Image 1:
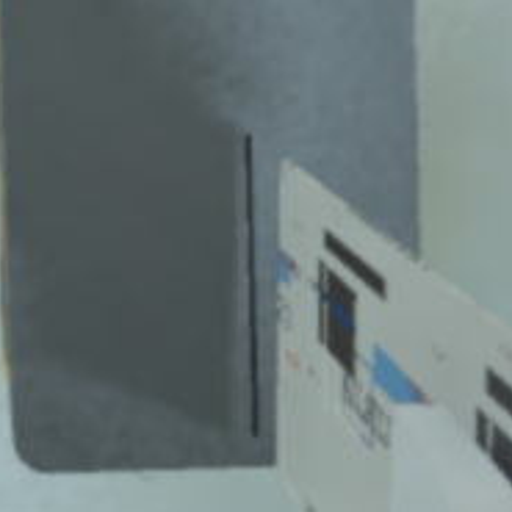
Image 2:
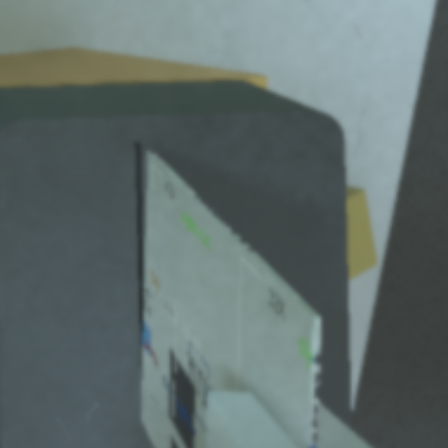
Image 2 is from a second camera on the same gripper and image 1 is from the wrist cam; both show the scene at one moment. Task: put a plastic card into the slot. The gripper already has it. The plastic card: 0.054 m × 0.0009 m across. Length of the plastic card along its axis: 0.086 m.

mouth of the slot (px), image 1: x=252, y=286
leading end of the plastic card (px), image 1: x=280, y=317
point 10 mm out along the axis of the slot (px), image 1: x=265, y=306
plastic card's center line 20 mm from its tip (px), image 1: x=318, y=362
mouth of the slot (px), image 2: x=141, y=271
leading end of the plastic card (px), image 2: x=146, y=285
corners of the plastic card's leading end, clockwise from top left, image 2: x=147, y=157, x=151, y=157, x=145, y=411, x=141, y=411
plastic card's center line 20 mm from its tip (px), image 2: x=172, y=324
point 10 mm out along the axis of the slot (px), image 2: x=154, y=287
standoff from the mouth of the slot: 11.8 mm
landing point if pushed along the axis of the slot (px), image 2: x=130, y=266
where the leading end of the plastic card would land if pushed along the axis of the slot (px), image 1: x=264, y=292
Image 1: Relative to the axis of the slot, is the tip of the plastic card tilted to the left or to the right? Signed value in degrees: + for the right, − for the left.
-2.7
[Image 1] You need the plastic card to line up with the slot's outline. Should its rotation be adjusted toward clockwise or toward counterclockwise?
It should be adjusted toward counterclockwise.
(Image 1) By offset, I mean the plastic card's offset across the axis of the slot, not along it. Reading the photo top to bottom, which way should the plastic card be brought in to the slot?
Toward the top
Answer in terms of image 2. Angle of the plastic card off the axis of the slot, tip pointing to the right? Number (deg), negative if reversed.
2.7
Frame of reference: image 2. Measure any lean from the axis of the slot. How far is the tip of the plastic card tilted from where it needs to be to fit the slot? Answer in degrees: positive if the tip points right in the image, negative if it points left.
+2.7°
